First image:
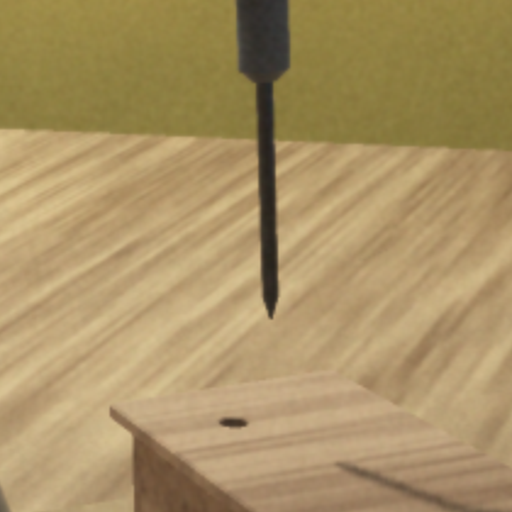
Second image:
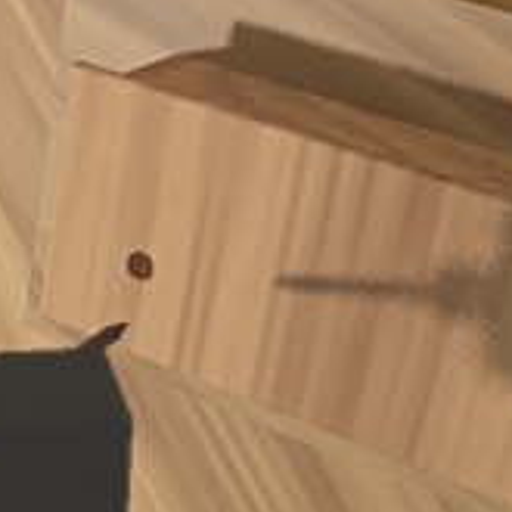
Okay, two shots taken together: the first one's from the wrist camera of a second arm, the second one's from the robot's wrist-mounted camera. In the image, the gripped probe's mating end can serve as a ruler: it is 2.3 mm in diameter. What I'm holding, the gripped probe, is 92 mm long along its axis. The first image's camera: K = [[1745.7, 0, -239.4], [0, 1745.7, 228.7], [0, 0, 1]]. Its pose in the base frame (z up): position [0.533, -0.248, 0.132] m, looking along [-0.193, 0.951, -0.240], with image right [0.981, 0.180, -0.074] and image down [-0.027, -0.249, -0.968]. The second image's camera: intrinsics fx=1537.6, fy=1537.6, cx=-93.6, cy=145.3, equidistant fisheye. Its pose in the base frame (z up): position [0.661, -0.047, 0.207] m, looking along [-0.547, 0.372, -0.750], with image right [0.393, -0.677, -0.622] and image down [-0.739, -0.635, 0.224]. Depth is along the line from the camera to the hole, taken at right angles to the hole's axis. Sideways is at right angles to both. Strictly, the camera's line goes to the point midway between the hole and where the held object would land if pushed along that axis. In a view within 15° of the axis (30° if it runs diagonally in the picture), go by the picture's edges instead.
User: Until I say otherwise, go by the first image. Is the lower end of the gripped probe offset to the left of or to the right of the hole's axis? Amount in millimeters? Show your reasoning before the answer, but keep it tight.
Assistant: Leading end at [271, 319], hole at [234, 422]
Gap along the axis ≈ 17.7 mm
Pushed straight in, it lands at [271, 440]
Its miss has a component of 37.2 px right
Scale that way ≈ 7.3 px/mm
Offset = 37.2 / 7.3 = 5.1 mm
=> 5.1 mm right
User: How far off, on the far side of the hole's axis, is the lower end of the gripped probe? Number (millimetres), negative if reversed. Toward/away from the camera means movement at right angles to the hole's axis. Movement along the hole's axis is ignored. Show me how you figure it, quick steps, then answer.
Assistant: The first image: leading end at [271, 319], hole at [234, 422]
The second image: leading end at [127, 323], hole at [139, 267]
Let g be the gap along the axis, d the offset away from the first image's camera, and s the offset to the right in the first image
s ≈ 5.1 mm
In the first image it looks 14.1 mm out along the axis: 0.94 g + 0.35 d = 14.1
In the second image it looks 5.2 mm across the axis (down is positive): -0.96 d - 0.29 s = 5.2
Solving: g = 17.6 mm, d = -7.0 mm
=> -7.0
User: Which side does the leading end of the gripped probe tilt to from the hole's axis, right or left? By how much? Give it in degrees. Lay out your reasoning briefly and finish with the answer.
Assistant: Leading end at [271, 319]
30 mm back along its center line: [265, 105]
If it were straight, that would be at [270, 104]
The difference has a component of 5.3 px left
At about 7.81 px/mm, that's 5.3 / 7.81 = 0.7 mm
Its back end leans asin(0.7 / 30) = 1° that way, so its leading end points right
=> 1 degree right
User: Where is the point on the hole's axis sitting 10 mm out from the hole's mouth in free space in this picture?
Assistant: [233, 356]
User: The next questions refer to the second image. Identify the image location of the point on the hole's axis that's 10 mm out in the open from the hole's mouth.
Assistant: [100, 289]
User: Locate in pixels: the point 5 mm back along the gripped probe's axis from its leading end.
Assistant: [106, 337]
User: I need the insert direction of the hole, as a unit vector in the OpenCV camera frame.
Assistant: [0.62, -0.22, 0.75]
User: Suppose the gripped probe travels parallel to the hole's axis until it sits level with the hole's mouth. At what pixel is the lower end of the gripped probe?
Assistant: [197, 280]
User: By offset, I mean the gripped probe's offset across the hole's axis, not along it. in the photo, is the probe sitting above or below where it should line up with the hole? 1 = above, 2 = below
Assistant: 2
